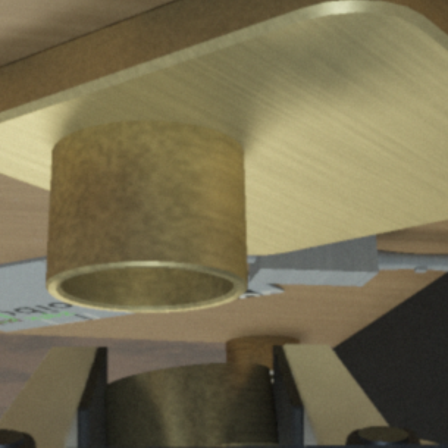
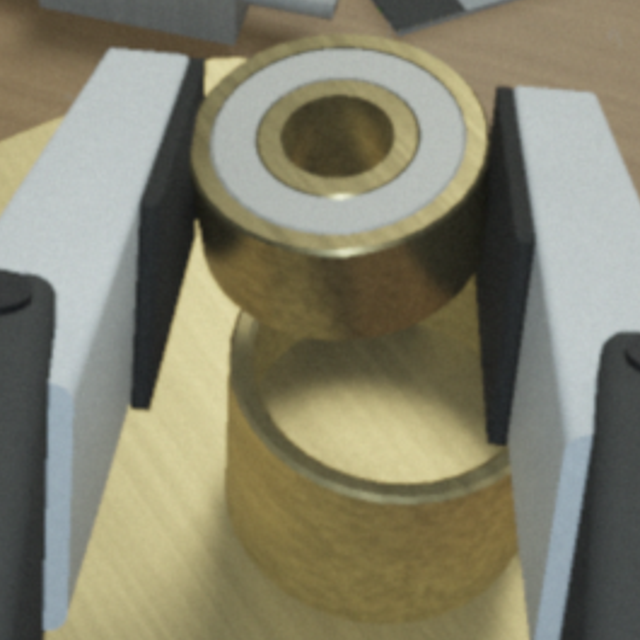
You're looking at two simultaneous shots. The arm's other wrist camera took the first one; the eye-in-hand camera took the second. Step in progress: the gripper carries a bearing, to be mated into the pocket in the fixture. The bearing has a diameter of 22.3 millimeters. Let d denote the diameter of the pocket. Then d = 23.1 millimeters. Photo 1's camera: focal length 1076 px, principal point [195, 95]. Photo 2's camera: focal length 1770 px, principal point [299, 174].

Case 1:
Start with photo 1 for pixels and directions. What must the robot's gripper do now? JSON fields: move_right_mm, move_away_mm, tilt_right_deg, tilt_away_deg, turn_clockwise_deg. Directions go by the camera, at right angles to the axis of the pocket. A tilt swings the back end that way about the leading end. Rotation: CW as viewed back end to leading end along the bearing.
{"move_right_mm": -5.3, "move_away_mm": -3.6, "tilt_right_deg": -6, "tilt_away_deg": 1, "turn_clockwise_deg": 0}
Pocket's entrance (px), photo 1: [147, 290]
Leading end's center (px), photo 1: [186, 380]
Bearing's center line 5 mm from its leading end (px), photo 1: [190, 419]
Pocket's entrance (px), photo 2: [395, 356]
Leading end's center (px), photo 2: [343, 225]
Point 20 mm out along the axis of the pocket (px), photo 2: [419, 190]
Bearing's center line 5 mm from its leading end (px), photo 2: [340, 181]
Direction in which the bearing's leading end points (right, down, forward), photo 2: [0.06, 0.67, 0.74]
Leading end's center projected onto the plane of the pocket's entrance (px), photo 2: [334, 314]
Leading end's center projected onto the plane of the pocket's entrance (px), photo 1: [186, 297]
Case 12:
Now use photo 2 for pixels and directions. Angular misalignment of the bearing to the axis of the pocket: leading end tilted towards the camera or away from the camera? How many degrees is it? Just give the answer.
Away, 1 degree
